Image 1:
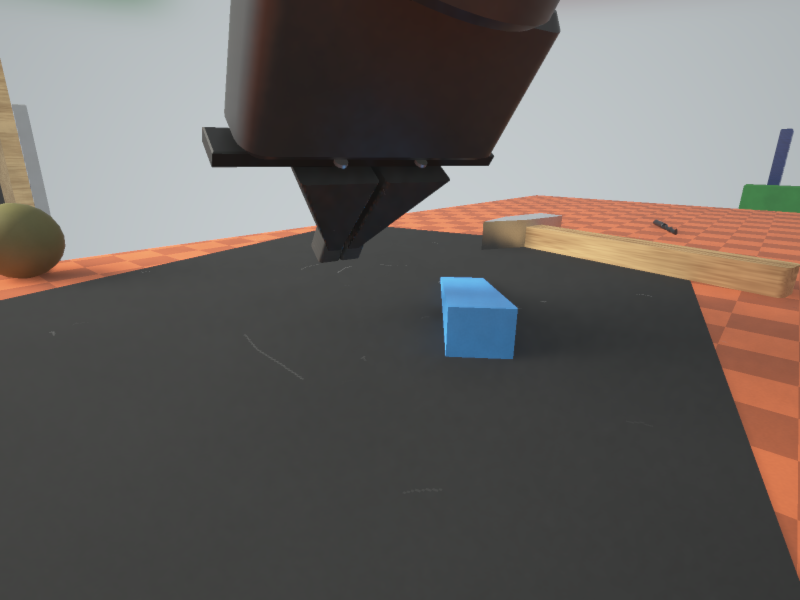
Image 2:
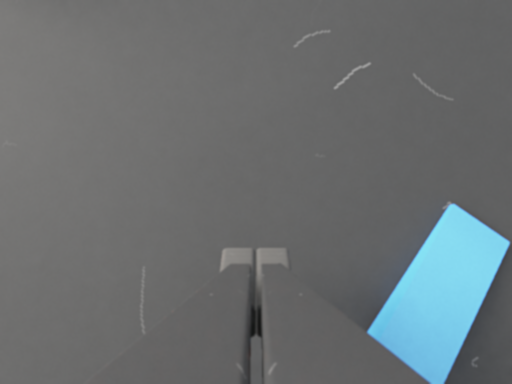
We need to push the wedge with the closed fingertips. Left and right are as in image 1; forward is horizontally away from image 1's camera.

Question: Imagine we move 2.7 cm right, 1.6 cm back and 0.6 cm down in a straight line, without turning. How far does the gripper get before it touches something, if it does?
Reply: All the way
